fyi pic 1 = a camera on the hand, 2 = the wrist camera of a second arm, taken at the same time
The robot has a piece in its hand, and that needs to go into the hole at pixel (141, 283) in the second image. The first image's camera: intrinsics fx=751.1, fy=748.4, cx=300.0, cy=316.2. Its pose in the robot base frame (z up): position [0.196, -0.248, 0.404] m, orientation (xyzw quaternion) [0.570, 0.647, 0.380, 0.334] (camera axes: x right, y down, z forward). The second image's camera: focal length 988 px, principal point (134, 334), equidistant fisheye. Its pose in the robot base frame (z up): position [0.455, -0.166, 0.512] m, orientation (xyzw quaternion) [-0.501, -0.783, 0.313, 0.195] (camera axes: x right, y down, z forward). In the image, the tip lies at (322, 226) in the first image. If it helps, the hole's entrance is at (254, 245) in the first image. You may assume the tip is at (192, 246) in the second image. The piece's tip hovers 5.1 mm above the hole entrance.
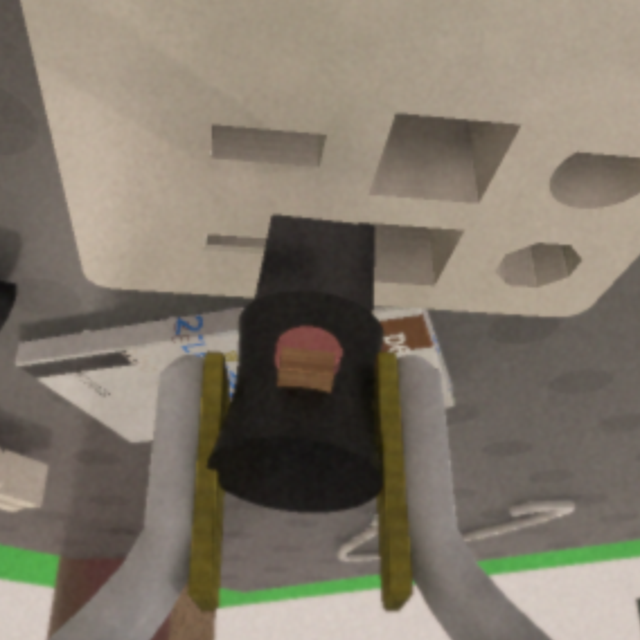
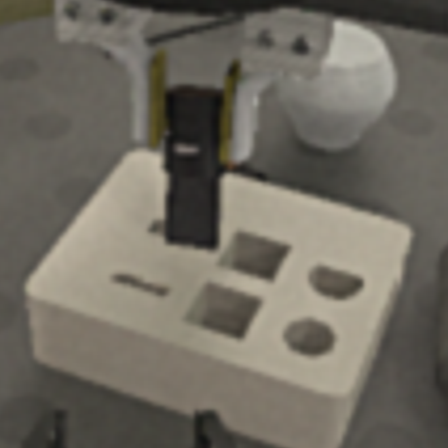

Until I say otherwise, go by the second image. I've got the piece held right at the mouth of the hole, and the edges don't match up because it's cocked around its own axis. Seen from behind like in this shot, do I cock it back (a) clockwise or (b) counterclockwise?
a
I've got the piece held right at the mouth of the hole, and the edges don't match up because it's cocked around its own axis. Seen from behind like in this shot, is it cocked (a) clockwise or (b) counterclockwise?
b
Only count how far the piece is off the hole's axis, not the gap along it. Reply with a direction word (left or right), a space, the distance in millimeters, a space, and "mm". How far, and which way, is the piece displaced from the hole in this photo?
right 13 mm
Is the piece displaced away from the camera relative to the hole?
Yes
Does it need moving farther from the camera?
No.
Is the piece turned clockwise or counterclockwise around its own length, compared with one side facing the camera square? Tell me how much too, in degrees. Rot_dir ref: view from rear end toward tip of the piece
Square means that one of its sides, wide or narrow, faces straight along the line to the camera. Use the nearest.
17.4 deg clockwise
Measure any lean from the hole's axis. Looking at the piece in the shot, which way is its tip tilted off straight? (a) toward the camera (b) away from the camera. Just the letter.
a
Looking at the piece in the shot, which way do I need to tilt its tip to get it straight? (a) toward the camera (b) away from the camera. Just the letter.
b
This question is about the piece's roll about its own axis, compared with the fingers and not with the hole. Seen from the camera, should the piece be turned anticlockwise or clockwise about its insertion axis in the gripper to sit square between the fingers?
Anticlockwise
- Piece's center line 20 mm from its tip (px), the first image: (311, 327)
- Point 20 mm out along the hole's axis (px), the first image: (250, 364)
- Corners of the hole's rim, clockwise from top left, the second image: (117, 271), (169, 288), (165, 295), (112, 279)
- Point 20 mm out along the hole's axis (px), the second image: (140, 223)
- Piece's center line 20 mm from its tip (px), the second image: (194, 172)
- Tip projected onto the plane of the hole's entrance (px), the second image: (191, 261)
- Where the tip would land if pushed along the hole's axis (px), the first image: (322, 196)
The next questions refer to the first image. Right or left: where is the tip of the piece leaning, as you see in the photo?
right
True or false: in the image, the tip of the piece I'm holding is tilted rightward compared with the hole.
True
